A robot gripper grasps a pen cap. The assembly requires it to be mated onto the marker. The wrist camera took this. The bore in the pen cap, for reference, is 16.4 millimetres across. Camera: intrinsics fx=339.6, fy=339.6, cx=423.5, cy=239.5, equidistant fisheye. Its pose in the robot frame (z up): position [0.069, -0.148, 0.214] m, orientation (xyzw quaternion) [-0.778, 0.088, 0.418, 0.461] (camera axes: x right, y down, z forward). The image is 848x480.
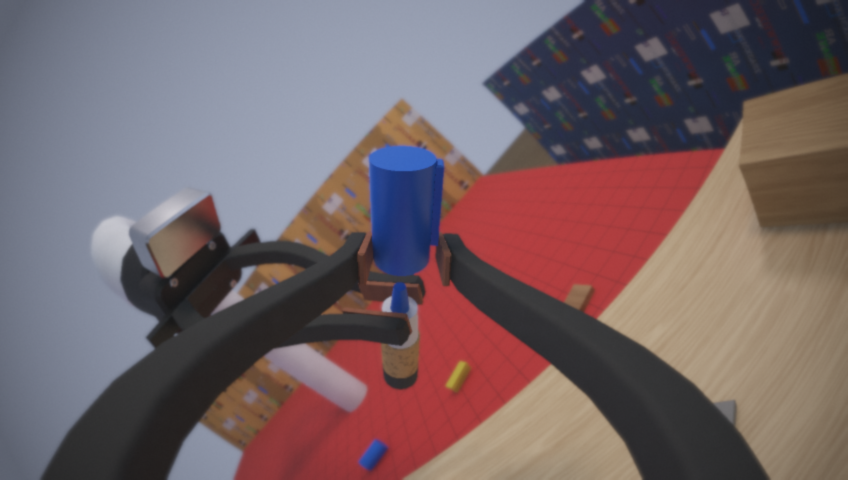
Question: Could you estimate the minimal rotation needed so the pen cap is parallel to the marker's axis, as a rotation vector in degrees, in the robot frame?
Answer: [0, 0, 0]
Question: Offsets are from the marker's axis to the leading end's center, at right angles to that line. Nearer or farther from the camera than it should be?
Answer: farther
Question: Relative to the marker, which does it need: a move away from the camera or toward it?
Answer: toward
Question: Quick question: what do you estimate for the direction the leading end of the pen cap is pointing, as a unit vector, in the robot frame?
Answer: [-0.79, 0.00, -0.62]
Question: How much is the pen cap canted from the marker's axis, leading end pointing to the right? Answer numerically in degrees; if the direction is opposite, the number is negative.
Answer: 0
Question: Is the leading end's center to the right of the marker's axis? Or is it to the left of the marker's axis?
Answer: Right
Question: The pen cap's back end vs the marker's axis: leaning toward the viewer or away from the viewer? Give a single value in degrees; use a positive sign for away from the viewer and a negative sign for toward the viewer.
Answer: 0
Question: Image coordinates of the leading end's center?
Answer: (401, 257)
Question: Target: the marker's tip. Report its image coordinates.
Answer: (399, 286)
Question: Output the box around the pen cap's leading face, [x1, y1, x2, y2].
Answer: [373, 241, 429, 276]
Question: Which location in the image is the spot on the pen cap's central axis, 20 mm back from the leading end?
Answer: (401, 208)
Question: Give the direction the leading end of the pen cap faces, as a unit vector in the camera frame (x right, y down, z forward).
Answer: [-0.04, 0.81, 0.59]
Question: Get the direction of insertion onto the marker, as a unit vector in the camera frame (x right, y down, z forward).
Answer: [-0.04, 0.81, 0.59]
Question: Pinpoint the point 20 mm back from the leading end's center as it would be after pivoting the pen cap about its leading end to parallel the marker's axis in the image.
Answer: (401, 208)
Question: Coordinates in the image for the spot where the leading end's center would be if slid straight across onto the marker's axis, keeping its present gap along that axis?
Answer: (399, 264)
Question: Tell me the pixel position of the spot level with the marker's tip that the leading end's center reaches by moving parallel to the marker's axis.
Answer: (401, 279)
